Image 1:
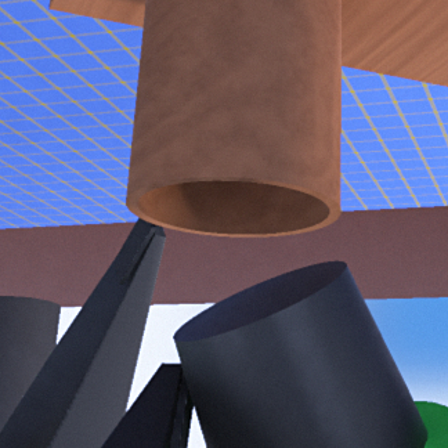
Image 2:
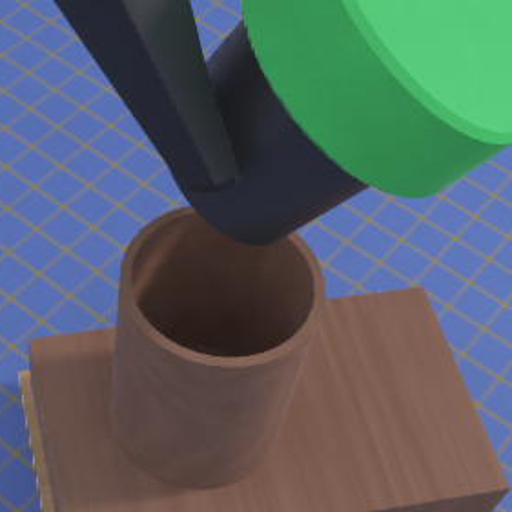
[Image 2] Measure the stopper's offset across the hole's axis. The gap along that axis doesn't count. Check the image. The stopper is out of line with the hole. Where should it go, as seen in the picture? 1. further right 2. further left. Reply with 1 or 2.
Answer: 1
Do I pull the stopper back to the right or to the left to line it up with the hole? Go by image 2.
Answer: right
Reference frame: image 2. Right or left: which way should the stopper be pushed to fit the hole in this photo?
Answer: It should be pushed to the right.
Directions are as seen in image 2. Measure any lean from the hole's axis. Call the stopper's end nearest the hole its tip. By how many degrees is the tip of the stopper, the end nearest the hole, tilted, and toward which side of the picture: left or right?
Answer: 32° to the left
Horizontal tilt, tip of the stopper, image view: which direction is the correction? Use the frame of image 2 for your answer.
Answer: Right
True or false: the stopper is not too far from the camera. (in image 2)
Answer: False
